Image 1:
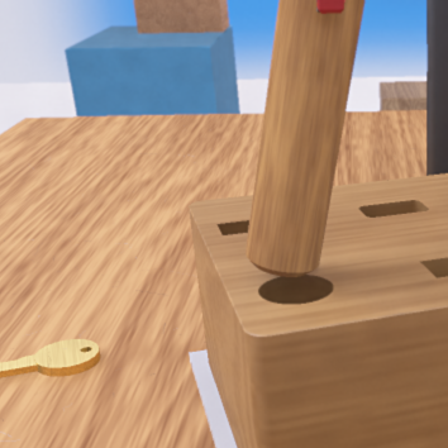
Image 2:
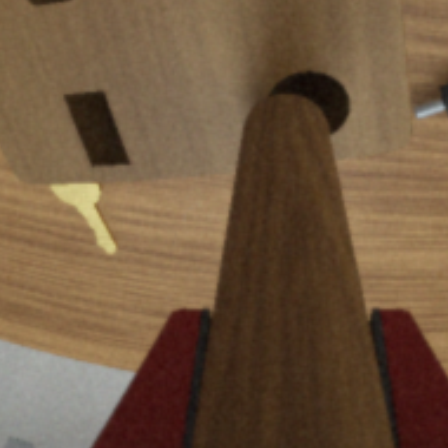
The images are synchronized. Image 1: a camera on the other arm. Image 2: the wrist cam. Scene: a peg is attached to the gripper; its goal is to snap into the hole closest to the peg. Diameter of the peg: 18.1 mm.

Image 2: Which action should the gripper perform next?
Swing the peg's tail end 12° to the far side, pivoting on its tip. Shift the peg 5 mm right and 3 mm to the near side. Then guide it straight in.
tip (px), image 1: (281, 265)
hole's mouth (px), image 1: (296, 288)
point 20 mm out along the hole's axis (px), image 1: (290, 210)
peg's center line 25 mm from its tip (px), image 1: (296, 166)
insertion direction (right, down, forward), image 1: [0.01, 0.89, 0.46]
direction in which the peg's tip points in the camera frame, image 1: [-0.20, 0.88, 0.42]
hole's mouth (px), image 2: (308, 107)
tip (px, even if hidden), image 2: (285, 130)
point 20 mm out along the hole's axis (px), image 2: (311, 164)
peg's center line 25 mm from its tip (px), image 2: (286, 186)
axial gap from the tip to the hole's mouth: 4 mm
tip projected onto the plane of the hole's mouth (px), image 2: (285, 118)
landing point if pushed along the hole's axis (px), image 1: (282, 282)
